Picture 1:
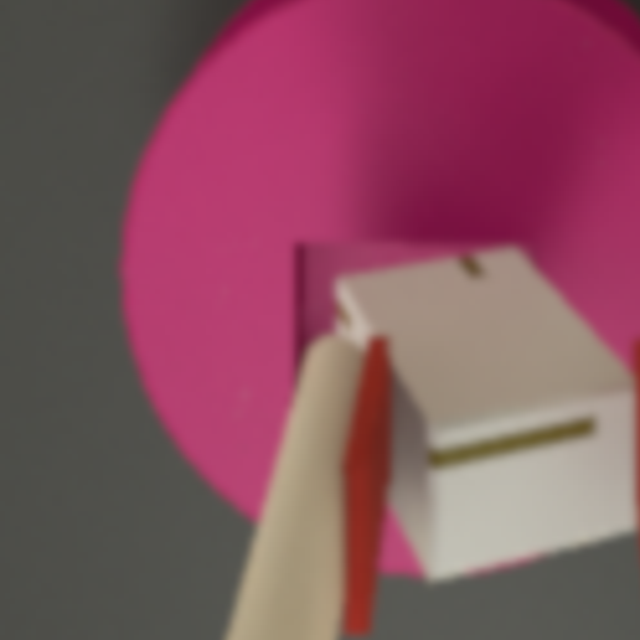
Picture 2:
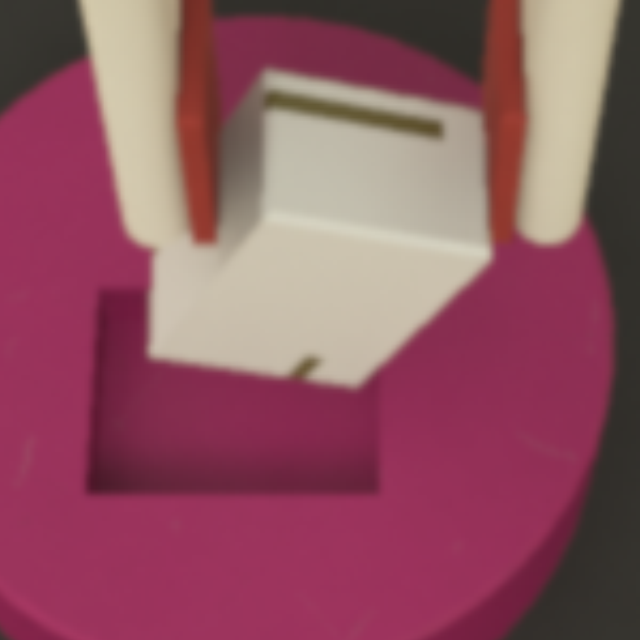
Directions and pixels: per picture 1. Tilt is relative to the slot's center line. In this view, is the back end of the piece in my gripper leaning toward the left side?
No
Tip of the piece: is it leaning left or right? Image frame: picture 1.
Left.
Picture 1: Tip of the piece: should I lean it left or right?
Right.
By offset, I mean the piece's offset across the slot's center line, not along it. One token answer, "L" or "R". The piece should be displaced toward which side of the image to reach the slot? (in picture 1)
L
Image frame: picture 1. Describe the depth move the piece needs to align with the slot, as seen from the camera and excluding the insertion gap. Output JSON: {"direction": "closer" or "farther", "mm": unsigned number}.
{"direction": "farther", "mm": 4.4}
